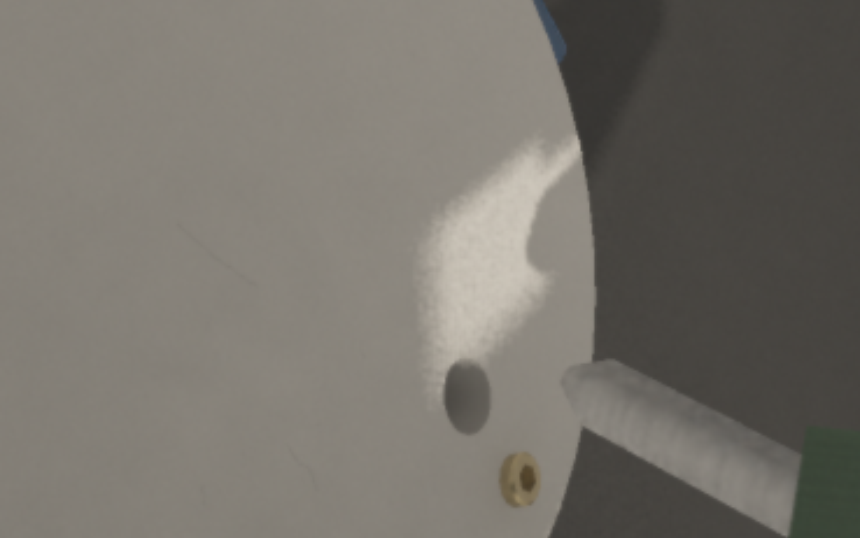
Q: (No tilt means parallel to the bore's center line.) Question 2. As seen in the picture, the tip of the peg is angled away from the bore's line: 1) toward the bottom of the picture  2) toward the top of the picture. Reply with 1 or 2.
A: 2

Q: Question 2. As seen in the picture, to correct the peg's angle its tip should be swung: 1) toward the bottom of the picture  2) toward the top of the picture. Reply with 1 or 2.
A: 1

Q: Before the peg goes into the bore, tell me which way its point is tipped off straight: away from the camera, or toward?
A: Away

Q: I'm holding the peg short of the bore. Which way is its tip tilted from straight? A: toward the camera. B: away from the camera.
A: B

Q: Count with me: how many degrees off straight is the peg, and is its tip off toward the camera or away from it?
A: 4 degrees, away from the camera.
